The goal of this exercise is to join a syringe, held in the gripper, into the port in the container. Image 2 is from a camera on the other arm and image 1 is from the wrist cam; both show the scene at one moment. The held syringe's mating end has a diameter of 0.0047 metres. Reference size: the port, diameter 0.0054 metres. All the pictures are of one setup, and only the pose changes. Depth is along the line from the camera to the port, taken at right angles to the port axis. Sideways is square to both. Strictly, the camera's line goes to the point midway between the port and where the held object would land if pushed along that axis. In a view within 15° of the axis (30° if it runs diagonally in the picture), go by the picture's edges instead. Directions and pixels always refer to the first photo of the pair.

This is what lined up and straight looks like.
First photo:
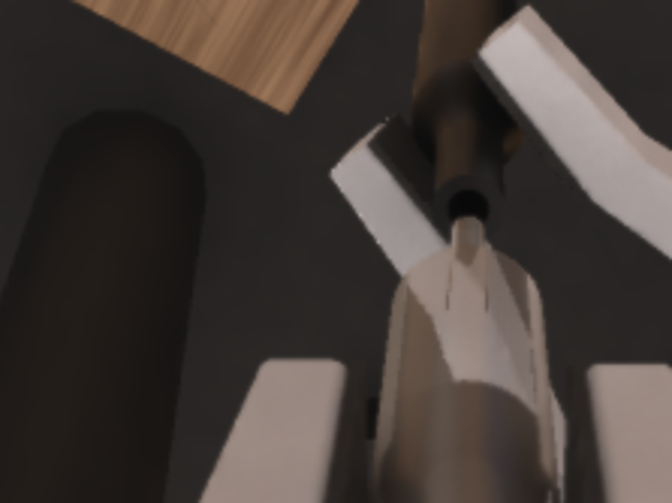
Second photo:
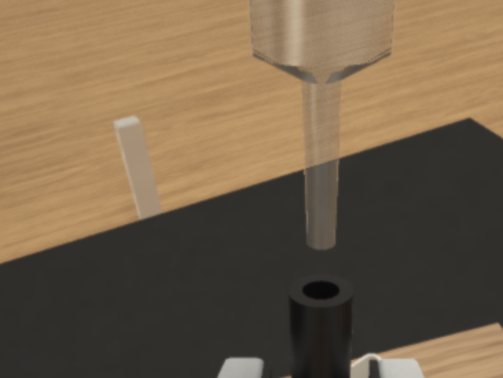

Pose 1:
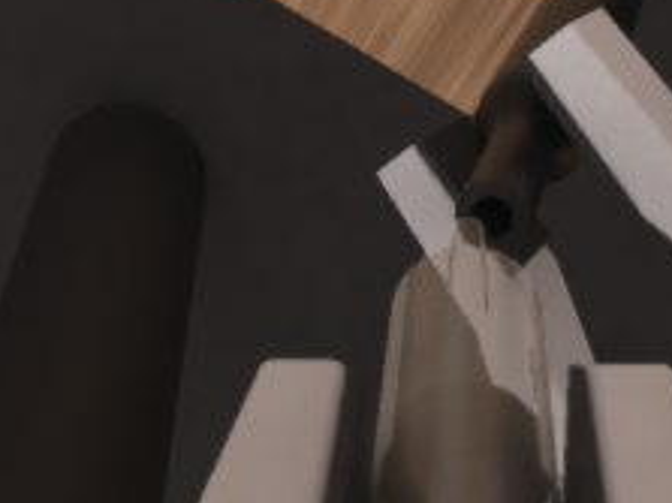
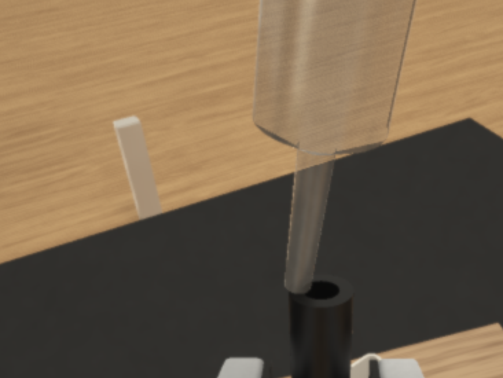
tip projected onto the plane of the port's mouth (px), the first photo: (468, 229)
